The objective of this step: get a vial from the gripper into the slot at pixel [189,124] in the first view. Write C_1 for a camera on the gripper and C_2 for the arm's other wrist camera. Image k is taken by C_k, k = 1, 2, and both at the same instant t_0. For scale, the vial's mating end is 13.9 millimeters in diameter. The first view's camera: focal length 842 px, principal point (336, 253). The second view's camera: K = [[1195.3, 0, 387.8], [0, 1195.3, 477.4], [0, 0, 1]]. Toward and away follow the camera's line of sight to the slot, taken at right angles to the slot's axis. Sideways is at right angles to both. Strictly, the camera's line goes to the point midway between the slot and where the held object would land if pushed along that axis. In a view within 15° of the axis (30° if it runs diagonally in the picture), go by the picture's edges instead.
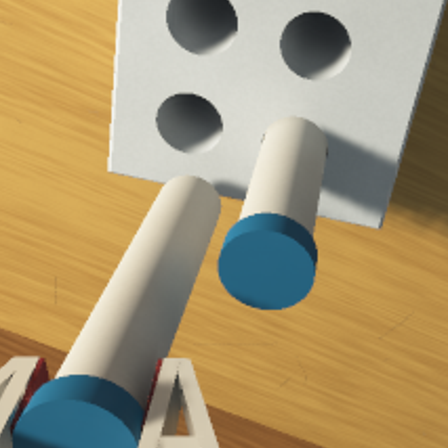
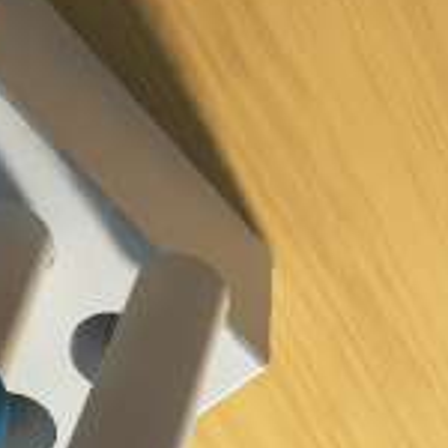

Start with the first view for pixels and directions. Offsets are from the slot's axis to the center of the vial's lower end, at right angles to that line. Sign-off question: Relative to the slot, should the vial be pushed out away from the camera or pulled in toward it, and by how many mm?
In toward the camera, 15.7 mm
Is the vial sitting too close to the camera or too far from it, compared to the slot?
Too far
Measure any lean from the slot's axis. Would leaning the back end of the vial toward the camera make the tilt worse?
Yes
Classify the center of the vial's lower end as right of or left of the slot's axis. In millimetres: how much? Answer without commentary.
Right, 7.1 mm
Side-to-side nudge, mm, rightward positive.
-7.1 mm
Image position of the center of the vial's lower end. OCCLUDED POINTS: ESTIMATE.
(190, 202)
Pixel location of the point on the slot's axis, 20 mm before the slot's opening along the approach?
(168, 168)
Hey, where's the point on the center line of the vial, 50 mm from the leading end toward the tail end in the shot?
(137, 317)
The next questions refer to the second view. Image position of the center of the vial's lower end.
(183, 291)
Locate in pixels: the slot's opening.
(116, 352)
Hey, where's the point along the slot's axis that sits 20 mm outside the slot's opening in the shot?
(99, 424)
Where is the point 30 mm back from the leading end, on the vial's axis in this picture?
(139, 416)
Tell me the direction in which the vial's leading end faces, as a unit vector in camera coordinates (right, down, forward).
[0.06, -0.65, 0.76]
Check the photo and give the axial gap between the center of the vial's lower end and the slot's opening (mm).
4.2 mm
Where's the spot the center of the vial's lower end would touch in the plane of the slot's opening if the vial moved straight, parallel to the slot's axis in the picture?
(185, 277)
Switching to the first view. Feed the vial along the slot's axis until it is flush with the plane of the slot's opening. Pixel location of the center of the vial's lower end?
(194, 193)
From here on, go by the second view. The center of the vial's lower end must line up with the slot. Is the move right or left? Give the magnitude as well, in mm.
Left, 7.9 mm
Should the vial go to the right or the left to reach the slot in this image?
The left
